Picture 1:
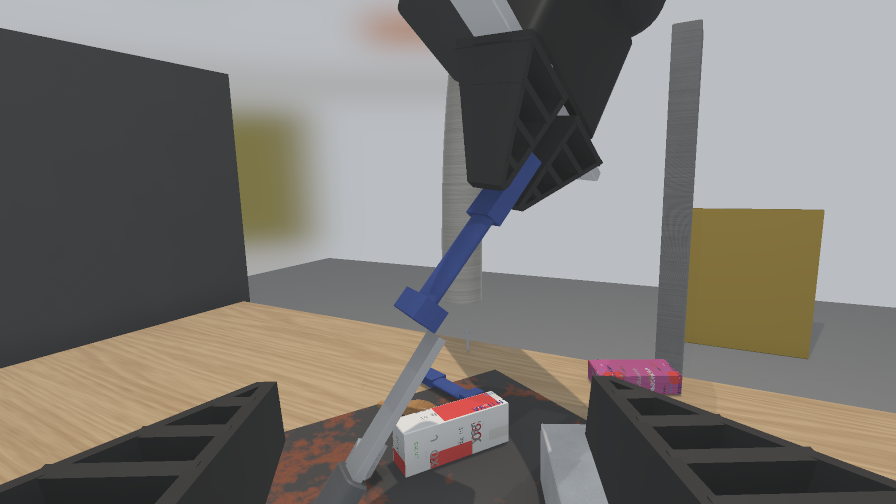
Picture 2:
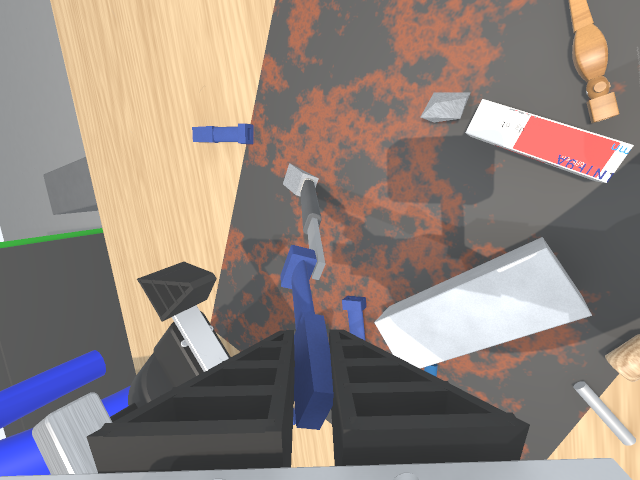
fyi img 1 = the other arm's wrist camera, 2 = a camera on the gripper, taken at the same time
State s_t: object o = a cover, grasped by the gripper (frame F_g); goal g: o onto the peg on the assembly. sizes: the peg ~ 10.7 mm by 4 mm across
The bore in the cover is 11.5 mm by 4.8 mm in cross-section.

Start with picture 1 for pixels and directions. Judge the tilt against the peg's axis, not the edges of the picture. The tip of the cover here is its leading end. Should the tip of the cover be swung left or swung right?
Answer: It should be swung right.
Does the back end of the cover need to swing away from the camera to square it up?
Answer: No
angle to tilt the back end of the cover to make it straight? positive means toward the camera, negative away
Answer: +2°
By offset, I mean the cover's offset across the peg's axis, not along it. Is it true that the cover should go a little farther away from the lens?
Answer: Yes
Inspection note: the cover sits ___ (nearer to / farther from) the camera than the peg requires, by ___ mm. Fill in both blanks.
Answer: Nearer to, 4.7 mm
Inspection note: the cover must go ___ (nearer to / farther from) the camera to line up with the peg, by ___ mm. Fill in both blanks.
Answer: Farther from, 4.7 mm
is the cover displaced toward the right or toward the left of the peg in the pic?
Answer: toward the left
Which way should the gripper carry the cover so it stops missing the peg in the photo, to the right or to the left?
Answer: It should carry it to the right.
